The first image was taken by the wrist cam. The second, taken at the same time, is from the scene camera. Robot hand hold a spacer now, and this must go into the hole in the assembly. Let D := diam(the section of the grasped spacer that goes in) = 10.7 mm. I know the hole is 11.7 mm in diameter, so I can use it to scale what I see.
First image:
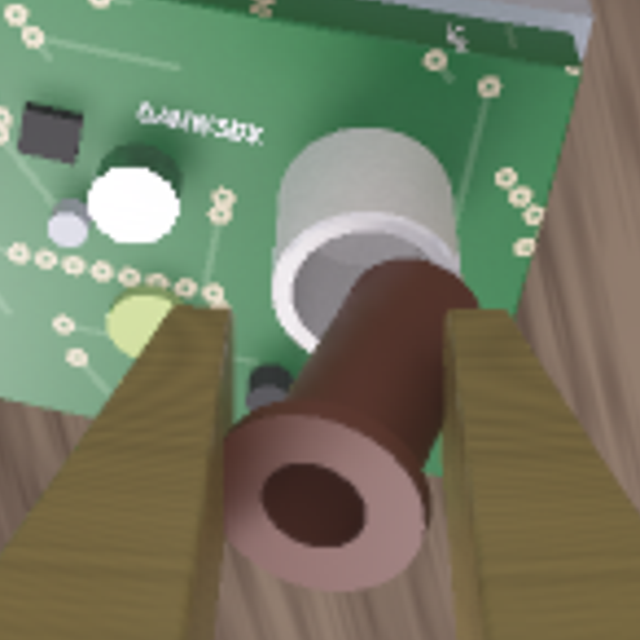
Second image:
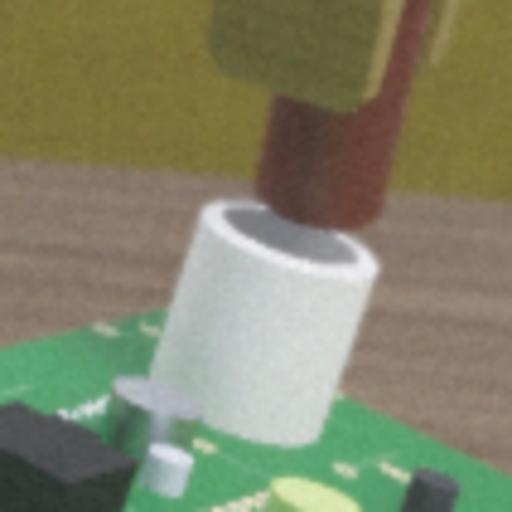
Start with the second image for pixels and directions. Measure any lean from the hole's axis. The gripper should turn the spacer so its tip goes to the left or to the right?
So the tip goes to the left.

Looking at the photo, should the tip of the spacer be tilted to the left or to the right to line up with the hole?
To the left.

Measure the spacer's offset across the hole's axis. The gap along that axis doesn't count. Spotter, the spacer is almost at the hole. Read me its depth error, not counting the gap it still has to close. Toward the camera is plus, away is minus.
-3 mm

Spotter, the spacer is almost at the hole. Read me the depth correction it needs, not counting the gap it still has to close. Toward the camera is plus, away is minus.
+3 mm

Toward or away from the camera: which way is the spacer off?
Away from the camera

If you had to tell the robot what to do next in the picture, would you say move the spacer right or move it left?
I'd say move it left.

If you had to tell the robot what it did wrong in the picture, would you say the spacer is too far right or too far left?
I'd say it's too far right.

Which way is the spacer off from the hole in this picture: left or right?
right

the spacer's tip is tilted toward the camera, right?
no
